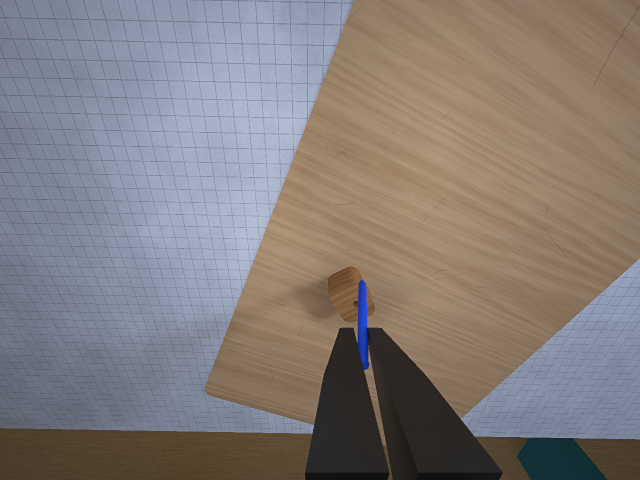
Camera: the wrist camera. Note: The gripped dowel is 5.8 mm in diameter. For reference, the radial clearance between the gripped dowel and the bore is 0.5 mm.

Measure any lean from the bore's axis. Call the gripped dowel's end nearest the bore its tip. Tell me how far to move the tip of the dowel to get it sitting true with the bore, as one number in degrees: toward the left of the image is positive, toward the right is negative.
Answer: 9°
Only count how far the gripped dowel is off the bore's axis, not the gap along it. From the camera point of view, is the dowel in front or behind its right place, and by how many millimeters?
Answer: In front, 23.7 mm
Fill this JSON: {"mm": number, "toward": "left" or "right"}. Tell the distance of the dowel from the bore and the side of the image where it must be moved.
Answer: {"mm": 8.5, "toward": "left"}
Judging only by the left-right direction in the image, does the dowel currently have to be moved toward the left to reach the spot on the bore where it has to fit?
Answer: Yes
